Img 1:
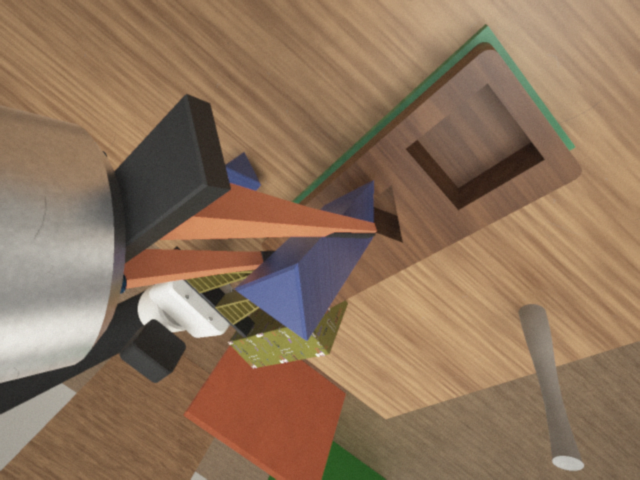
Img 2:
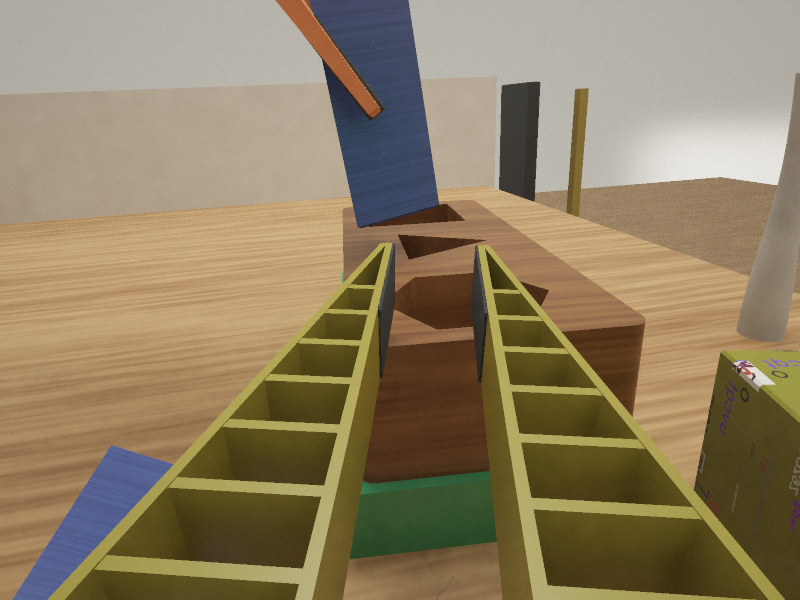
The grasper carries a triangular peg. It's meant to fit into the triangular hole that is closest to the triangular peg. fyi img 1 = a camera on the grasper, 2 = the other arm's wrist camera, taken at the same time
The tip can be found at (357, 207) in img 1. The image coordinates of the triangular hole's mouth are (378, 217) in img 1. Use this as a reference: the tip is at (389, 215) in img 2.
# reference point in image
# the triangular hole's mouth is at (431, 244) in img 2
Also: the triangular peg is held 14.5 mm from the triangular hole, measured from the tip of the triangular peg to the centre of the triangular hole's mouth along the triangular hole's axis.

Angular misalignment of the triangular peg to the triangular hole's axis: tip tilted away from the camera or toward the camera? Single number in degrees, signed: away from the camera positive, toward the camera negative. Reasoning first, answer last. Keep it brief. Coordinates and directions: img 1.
Tip at (357, 207)
50 mm back along its center line: (327, 241)
If it were straight, that would be at (335, 250)
The difference has a component of 4.5 px toward the camera
At about 1.41 px/mm, that's 4.5 / 1.41 = 3.2 mm
Its tail end leans asin(3.2 / 50) = 4° that way, so its tip points away from the camera
So: 4

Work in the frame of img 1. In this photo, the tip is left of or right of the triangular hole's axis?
left

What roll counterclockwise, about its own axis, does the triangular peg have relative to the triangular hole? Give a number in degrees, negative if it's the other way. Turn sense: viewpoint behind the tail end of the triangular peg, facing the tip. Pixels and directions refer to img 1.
-10

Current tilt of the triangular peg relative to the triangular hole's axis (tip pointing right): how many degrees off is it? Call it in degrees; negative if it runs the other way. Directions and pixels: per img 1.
7

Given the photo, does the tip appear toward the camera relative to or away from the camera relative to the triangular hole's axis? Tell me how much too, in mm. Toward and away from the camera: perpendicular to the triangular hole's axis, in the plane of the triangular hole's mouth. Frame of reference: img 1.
toward, 9.6 mm

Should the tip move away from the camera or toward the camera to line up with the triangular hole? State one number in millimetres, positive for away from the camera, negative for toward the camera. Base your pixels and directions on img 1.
9.6
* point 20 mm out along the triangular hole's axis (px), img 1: (373, 232)
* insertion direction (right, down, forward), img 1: [0.32, -0.55, 0.77]
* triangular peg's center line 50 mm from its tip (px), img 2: (367, 98)
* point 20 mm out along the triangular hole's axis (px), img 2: (430, 200)
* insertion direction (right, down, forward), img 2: [0.04, 0.93, 0.35]
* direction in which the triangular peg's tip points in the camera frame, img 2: [0.18, 0.92, 0.36]
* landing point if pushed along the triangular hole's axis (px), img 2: (390, 246)
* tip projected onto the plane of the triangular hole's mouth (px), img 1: (362, 197)
